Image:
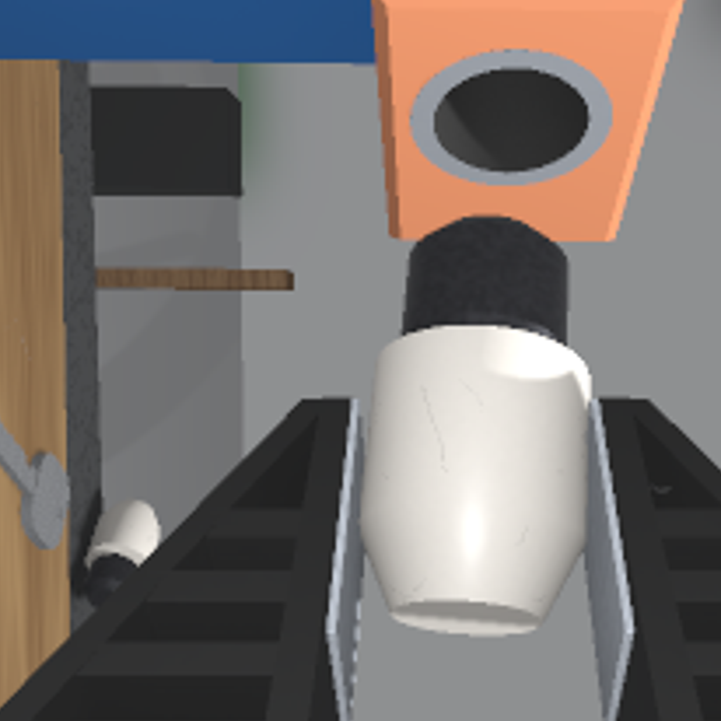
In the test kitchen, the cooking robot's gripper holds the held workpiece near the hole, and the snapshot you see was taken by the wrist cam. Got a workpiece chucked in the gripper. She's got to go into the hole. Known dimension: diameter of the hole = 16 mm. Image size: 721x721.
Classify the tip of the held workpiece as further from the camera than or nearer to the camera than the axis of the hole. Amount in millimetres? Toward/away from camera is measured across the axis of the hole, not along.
0 mm

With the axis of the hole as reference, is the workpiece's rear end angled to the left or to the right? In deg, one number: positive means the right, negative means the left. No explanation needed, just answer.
-4
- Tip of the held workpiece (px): (489, 247)
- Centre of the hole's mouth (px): (510, 123)
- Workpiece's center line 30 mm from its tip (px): (471, 545)
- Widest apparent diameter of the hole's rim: 156 px
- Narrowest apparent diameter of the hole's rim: 104 px
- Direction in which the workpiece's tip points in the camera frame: [0.07, -0.92, 0.39]
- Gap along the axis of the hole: 15 mm
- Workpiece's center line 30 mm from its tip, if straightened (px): (494, 545)
